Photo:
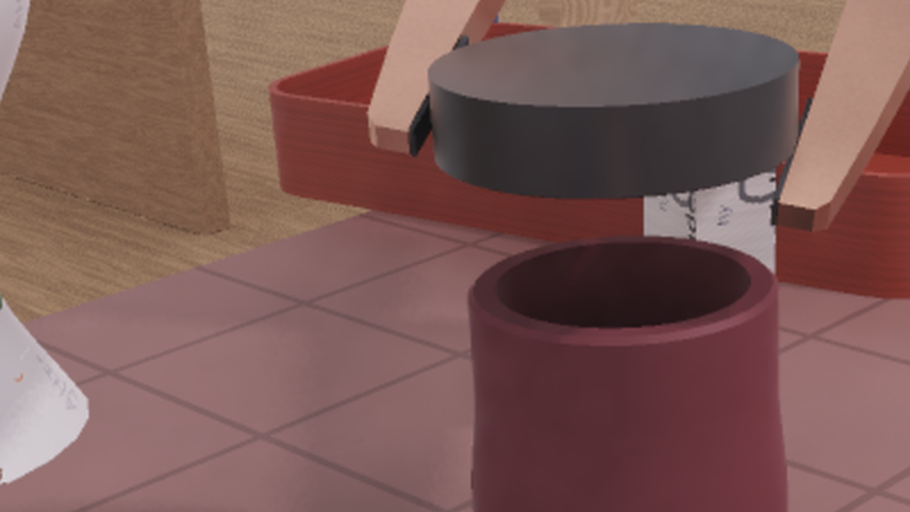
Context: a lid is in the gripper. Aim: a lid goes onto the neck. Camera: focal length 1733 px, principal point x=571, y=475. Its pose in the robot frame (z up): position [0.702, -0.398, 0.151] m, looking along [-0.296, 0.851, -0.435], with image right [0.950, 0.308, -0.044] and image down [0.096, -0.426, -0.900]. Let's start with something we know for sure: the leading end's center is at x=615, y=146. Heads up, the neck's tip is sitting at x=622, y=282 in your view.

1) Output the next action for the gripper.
Move the lid 3 mm further from the camera. Then push it straight on.
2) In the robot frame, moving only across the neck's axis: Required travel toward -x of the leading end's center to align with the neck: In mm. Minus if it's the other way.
0
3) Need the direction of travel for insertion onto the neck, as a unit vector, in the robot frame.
[0.00, 0.00, -1.00]
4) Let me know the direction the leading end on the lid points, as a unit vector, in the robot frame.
[0.00, 0.00, -1.00]
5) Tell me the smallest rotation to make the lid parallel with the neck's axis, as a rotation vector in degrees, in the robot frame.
[0, 0, 0]
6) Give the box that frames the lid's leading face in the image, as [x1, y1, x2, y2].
[434, 102, 796, 199]
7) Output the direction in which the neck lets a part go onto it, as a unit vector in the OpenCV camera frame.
[0.04, 0.90, 0.43]
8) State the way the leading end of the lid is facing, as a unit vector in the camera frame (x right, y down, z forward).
[0.04, 0.90, 0.43]
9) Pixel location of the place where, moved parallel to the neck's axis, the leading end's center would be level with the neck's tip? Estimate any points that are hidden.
x=620, y=287
